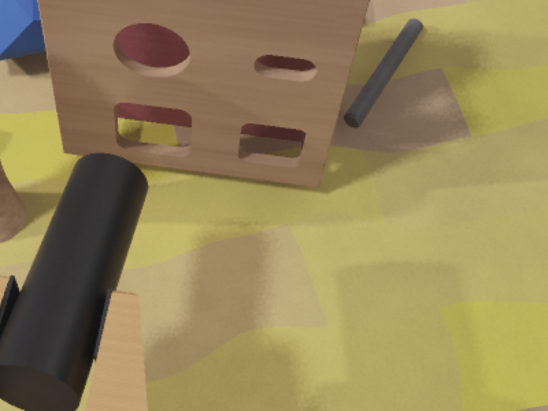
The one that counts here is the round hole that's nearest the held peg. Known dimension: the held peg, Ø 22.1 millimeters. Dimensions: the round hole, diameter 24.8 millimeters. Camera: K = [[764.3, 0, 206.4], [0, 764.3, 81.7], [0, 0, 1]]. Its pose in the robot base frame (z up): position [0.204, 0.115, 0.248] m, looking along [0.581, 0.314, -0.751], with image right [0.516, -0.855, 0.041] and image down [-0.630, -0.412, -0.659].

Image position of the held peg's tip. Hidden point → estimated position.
(110, 180)
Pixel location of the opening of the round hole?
(151, 51)
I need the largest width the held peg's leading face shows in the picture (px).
78
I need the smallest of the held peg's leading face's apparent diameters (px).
49
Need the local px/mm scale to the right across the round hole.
3.2
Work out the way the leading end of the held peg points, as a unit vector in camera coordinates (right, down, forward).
[0.18, -0.65, 0.74]
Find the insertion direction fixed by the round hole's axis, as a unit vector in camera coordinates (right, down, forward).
[0.13, -0.74, 0.66]
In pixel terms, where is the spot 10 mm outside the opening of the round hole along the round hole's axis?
(145, 74)
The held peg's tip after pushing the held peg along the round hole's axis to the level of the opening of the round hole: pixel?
(141, 62)
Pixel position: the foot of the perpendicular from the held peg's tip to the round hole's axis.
(121, 170)
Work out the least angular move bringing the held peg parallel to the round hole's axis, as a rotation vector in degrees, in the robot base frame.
[3, -6, 3]
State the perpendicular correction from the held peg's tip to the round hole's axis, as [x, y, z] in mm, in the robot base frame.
[1.4, -3.1, 5.7]
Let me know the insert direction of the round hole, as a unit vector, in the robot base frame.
[0.92, 0.40, 0.00]
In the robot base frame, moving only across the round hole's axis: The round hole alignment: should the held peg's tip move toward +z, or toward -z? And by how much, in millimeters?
5.7 mm +z
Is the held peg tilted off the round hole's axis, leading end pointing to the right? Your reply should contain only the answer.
Yes
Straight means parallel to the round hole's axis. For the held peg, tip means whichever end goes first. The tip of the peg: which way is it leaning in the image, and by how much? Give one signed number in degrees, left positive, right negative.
-5°
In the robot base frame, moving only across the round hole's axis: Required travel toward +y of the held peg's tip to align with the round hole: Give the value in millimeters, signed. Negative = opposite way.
-3.1
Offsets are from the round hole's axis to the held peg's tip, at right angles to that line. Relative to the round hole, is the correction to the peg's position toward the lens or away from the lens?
Toward the lens
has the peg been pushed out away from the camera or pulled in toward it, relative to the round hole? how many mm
pushed out away from the camera, 6.2 mm
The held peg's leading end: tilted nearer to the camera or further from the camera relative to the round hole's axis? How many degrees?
6° further
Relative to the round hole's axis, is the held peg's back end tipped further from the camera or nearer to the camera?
Nearer
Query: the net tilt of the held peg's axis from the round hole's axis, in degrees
8
